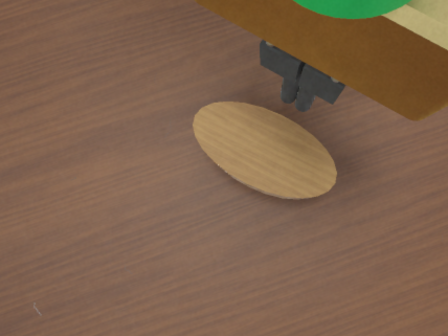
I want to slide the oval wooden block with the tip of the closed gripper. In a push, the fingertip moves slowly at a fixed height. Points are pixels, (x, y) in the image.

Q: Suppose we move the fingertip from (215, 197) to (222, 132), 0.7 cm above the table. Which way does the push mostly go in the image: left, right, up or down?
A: up

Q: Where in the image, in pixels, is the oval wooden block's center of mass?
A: (264, 153)

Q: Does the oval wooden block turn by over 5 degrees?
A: Yes.
